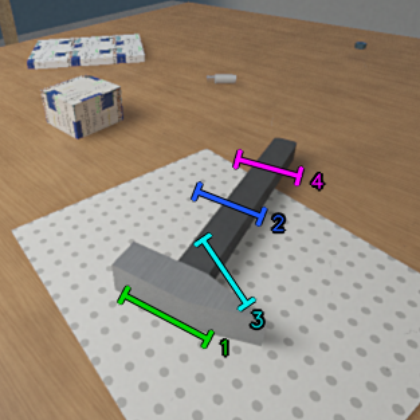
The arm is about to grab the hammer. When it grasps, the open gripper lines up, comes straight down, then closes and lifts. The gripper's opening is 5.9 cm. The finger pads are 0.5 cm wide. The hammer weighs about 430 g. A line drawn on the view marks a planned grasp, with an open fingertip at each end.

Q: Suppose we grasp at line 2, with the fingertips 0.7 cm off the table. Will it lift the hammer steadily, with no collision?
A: No
